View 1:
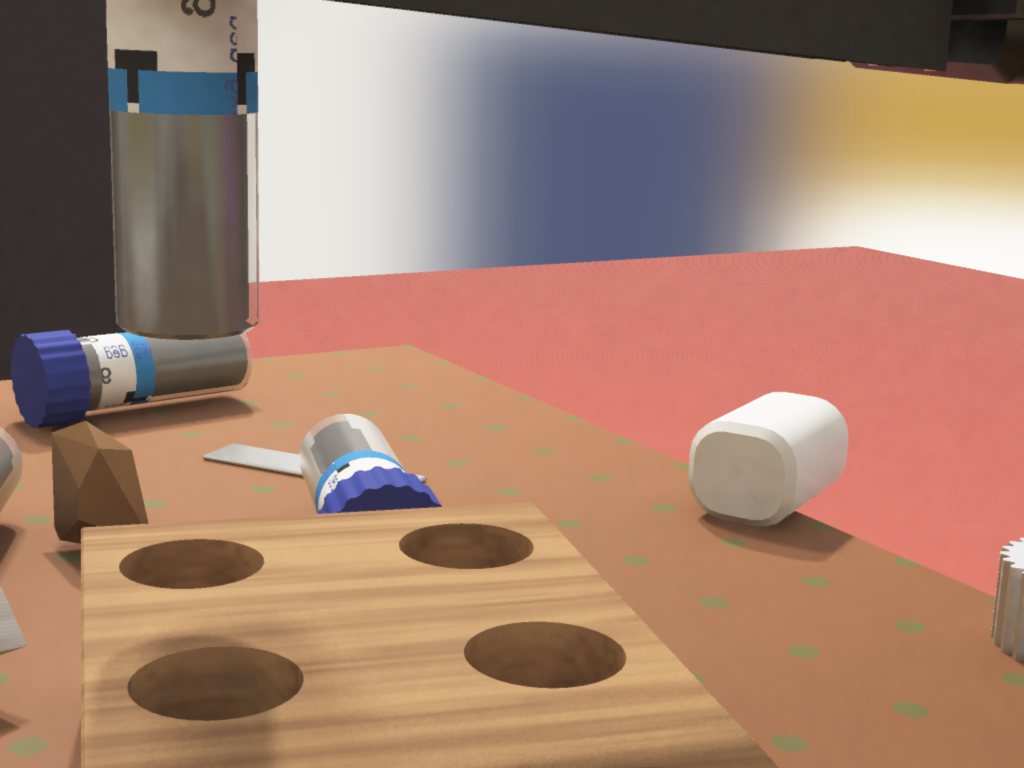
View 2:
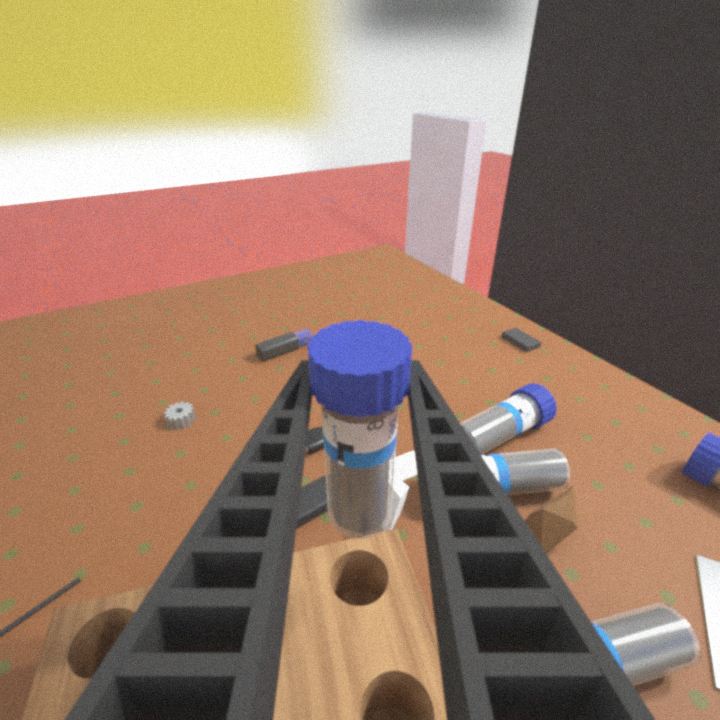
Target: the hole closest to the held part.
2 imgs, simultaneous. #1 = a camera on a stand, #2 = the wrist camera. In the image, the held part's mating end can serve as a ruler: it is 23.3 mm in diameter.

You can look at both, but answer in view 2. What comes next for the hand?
It's lined up and straight, so slide it straight in.
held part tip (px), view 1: [188, 326]
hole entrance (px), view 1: [192, 562]
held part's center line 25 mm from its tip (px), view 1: [185, 175]
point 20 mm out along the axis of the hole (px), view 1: [190, 451]
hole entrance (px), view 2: [359, 576]
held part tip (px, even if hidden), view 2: [359, 512]
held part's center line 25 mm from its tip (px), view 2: [359, 464]
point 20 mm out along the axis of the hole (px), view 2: [359, 547]
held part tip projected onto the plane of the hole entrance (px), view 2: [359, 576]
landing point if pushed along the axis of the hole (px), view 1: [193, 562]
